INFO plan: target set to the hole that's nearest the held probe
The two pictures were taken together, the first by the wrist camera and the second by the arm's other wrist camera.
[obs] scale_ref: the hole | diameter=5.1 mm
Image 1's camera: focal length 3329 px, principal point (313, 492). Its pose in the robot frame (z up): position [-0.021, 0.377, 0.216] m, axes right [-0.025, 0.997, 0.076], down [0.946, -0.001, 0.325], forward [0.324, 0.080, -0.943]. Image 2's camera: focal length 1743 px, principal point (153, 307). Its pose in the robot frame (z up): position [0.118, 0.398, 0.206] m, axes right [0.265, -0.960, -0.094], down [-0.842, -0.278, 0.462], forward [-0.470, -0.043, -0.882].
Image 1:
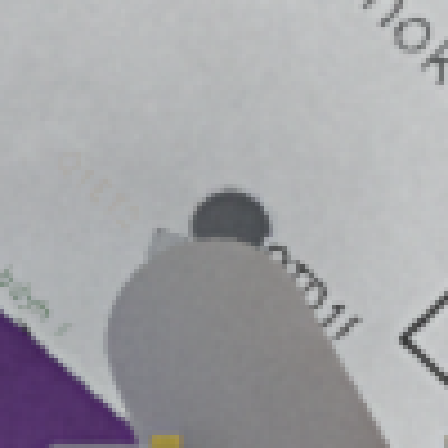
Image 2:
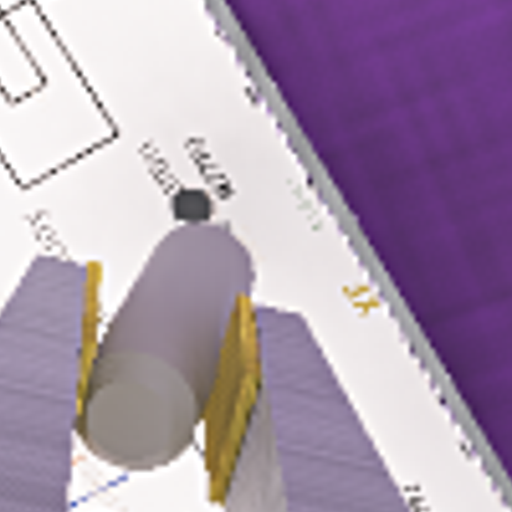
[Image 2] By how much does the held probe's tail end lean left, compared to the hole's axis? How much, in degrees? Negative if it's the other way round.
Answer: 11
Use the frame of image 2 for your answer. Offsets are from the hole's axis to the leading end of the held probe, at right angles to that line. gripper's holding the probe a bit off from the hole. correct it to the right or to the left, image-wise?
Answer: to the left
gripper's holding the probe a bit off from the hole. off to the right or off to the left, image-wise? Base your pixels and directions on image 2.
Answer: to the right
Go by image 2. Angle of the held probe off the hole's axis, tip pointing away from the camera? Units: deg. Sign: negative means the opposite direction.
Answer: 4
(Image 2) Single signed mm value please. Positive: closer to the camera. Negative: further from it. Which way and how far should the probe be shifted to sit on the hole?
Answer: 1.7
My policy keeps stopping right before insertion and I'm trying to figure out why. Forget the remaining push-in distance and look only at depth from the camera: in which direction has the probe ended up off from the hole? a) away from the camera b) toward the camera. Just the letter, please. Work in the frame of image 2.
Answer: a
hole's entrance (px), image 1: (230, 232)
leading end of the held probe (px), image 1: (158, 232)
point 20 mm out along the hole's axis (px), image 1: (221, 347)
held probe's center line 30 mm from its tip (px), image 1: (245, 415)
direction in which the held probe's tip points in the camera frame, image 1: [-0.20, -0.40, 0.90]
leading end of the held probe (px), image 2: (226, 222)
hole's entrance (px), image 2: (191, 209)
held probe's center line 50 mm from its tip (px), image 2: (144, 388)
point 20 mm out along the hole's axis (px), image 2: (195, 276)
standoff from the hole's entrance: 0.08 cm
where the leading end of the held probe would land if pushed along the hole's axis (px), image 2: (226, 220)
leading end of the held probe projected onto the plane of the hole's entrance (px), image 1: (159, 227)
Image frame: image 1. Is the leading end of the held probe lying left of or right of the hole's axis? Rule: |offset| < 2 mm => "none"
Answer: left
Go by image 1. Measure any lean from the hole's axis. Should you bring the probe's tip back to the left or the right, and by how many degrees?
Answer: The right, 11°
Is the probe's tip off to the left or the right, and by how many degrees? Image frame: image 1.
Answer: The left, 11°
